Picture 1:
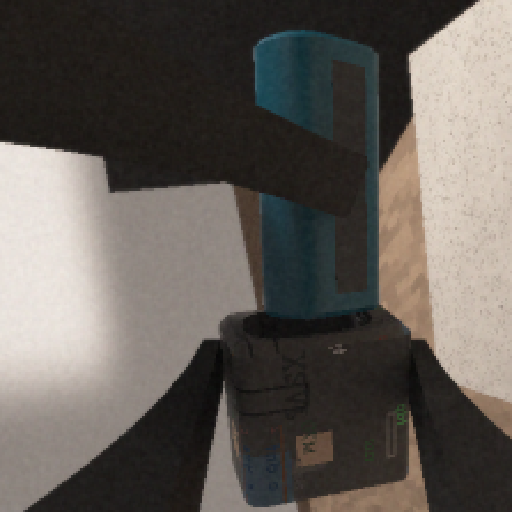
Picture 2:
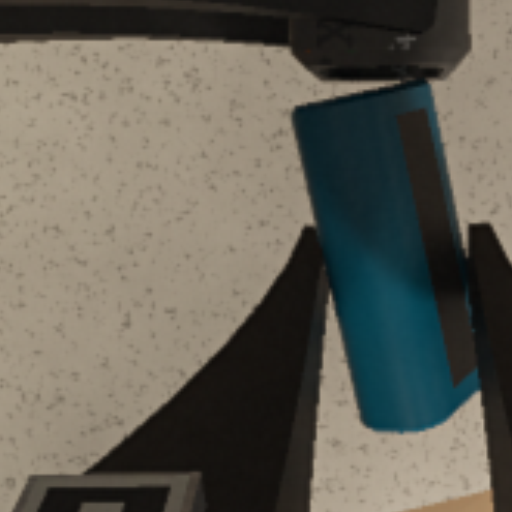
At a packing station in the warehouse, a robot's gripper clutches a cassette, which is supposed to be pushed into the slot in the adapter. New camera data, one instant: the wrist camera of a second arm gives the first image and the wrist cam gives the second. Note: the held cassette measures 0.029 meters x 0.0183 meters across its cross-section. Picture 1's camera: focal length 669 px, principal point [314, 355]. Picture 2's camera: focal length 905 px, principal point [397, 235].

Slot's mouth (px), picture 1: [306, 319]
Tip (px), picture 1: [323, 311]
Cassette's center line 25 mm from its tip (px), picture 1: [320, 202]
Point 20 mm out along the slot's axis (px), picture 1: [302, 236]
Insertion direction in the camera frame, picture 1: [0.04, 0.93, 0.38]
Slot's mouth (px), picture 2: [382, 73]
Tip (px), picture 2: [361, 91]
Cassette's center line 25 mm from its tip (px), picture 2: [391, 229]
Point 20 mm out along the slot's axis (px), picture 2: [384, 190]
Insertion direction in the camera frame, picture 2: [-0.02, -0.99, -0.10]
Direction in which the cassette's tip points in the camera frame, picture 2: [-0.21, -0.96, -0.17]
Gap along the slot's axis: 3 mm
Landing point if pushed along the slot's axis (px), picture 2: [360, 75]
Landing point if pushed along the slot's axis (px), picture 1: [323, 322]

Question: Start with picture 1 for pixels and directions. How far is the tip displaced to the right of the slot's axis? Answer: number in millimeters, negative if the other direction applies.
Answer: 4

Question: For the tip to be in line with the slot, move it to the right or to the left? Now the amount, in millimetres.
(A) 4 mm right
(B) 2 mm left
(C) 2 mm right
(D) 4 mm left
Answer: D

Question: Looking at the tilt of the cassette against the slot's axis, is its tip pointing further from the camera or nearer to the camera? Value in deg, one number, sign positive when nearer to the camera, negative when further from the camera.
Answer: 12

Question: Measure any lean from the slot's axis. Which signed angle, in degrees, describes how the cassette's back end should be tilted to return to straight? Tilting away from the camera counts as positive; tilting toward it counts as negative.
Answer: -12°

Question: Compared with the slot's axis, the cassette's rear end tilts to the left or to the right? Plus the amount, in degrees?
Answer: Right, 1 degree

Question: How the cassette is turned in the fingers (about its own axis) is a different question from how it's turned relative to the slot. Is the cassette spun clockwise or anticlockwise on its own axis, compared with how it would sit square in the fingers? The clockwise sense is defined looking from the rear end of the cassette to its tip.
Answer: Anticlockwise

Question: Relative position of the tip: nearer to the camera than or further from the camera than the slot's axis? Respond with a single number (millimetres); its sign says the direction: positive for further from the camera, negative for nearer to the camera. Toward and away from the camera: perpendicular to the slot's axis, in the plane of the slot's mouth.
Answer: -3

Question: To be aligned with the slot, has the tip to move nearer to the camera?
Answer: No

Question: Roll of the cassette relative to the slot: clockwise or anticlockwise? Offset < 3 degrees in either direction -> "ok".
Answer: Anticlockwise
